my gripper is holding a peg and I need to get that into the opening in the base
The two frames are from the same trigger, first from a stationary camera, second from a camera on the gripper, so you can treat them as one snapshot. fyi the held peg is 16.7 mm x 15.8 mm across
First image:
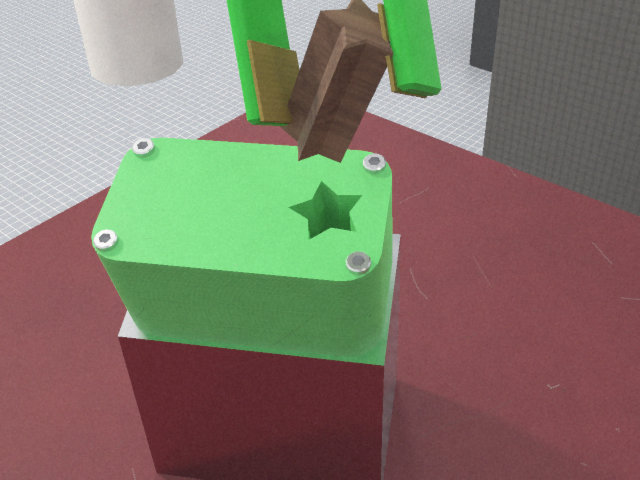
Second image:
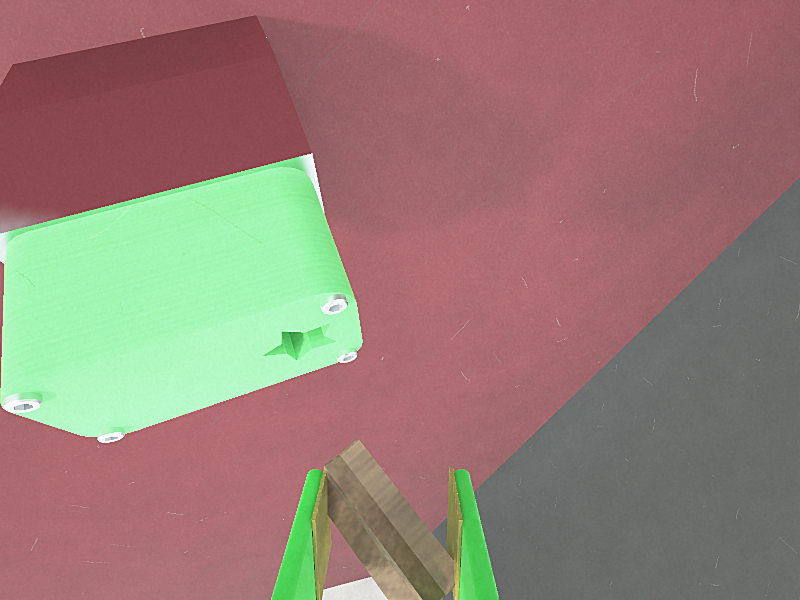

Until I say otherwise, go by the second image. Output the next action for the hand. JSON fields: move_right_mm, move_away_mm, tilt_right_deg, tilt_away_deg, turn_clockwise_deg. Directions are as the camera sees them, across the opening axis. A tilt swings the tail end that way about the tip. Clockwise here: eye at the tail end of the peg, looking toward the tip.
{"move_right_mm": 0.0, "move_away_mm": -3.6, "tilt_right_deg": -20, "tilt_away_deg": -1, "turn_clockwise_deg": 0}

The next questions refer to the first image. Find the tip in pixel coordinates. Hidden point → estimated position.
(314,139)

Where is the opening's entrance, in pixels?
(327,210)

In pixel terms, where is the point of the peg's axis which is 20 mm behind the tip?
(338,82)

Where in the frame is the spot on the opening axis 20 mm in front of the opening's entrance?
(321,160)

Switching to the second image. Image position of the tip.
(336,460)

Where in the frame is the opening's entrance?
(302,343)

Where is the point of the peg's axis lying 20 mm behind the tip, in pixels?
(388,530)

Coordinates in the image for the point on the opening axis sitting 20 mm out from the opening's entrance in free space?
(322,413)

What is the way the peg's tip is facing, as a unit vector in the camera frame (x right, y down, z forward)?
[-0.65, -0.70, 0.32]

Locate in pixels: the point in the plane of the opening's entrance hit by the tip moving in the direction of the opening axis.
(303,348)

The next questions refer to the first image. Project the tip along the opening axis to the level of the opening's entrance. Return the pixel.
(324,220)

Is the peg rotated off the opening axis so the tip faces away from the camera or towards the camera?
away

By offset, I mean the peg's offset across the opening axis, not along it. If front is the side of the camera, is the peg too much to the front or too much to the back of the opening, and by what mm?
Too much to the front, 3 mm.

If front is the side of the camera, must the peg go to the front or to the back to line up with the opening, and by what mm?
To the back, 3 mm.
